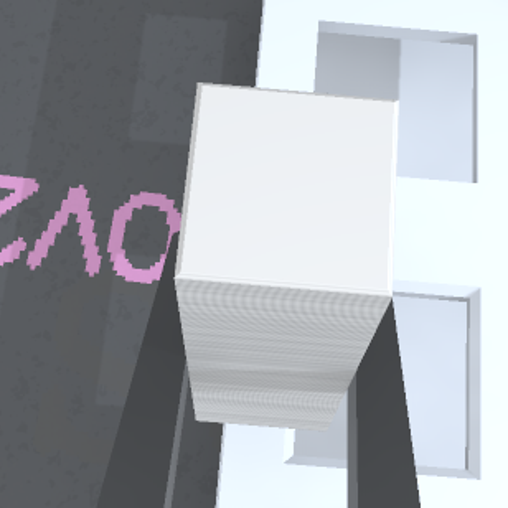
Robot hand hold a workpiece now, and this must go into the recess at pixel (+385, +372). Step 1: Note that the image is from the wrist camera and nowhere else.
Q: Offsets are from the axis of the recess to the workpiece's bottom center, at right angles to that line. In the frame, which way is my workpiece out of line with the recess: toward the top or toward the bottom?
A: bottom

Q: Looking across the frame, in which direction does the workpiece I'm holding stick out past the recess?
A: To the left.

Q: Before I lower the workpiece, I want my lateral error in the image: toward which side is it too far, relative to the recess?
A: The left.
